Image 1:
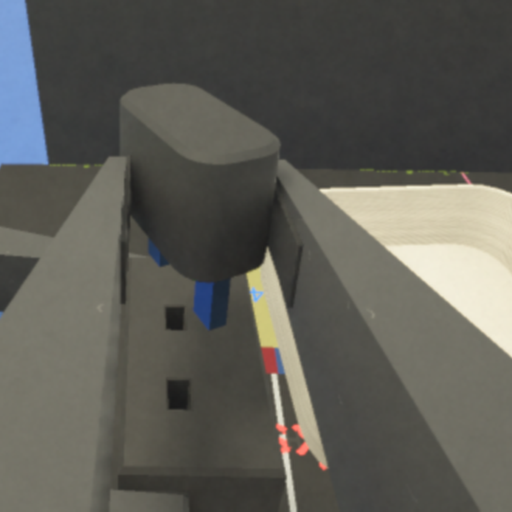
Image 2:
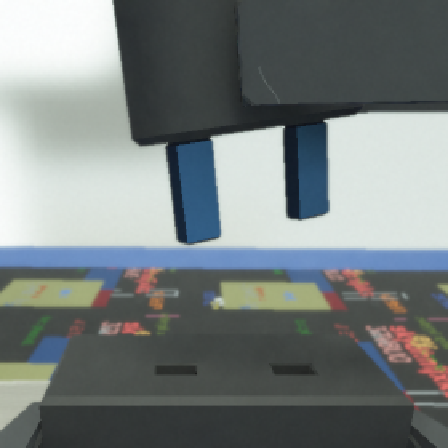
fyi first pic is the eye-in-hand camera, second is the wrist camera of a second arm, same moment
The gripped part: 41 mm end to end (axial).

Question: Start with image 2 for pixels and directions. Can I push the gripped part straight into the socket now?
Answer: Not yet. Tilt the gripped part's rear end 8° right, pivoting on its leading end. Roll it 25° clockwise, as seen from its rear end. Move the gripped part 2.3 mm left and 0.5 mm towards the camera. Then guide it straight in.
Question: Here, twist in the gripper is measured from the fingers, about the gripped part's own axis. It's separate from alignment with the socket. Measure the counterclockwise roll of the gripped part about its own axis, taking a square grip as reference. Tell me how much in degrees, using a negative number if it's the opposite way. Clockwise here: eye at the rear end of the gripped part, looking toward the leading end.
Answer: +25
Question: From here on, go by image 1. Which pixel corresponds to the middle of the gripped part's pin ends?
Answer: (183,287)
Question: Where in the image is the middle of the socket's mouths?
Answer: (177,352)
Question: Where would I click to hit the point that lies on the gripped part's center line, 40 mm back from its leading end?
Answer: (193,119)
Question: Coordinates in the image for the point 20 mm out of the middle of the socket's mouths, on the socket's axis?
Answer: (180,297)
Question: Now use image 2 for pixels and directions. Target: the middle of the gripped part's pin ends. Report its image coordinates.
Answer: (255,228)
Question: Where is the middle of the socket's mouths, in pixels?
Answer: (234,368)
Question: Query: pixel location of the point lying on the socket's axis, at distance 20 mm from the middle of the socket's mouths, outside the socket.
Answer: (240,262)
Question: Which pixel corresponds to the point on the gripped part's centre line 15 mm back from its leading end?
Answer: (249,133)
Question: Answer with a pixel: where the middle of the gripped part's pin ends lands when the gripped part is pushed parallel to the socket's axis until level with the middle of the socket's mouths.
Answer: (246,368)
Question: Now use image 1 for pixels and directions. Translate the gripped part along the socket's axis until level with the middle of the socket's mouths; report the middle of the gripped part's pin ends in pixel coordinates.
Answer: (178,361)
